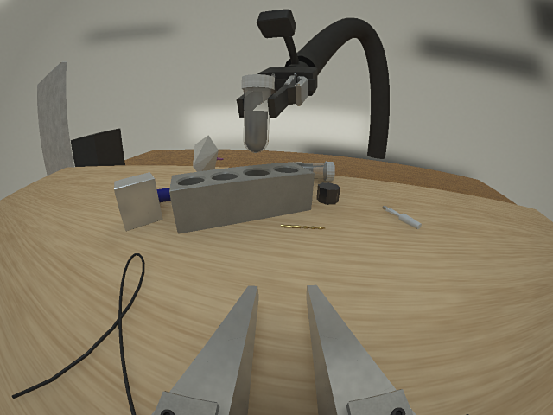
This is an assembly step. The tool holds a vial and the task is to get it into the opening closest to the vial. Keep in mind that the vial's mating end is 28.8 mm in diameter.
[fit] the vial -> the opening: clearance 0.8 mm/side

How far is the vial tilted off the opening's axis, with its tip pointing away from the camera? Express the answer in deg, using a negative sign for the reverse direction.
-2
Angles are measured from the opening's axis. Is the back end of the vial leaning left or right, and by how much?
Right, 2°
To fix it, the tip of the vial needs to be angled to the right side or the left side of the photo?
It needs to be angled to the right side.
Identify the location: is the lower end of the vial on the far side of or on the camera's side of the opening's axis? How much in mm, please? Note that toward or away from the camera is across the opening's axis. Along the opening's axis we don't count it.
Hard to tell from this view: somewhere between 14.0 mm to the camera's side and 4.0 mm to the far side. A closer look or another angle would help.
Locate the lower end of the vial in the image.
(255, 152)
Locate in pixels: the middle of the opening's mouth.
(256, 171)
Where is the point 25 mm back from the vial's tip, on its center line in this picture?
(256, 130)
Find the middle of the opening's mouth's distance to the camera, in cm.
25.9 cm
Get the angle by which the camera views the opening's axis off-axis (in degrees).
74
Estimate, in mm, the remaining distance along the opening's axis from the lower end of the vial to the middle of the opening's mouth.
24.3 mm
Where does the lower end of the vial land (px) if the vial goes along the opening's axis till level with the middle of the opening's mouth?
(255, 172)
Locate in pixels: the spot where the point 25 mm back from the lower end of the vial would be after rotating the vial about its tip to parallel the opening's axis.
(255, 130)
